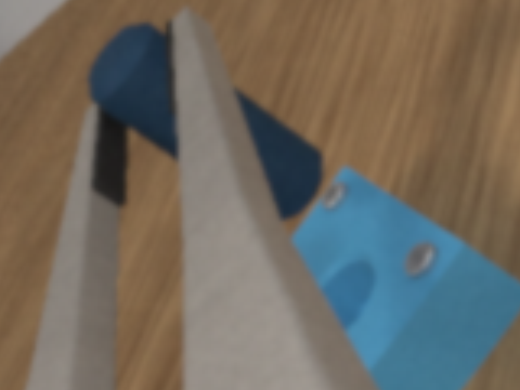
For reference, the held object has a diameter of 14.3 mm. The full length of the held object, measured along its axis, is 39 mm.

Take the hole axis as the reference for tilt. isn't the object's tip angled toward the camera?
no
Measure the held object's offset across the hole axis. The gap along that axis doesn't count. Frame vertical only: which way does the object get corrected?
Toward the bottom
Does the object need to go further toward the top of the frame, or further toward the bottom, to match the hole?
Further toward the bottom
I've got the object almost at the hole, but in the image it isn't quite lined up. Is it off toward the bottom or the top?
top
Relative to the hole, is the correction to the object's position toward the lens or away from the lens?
Toward the lens
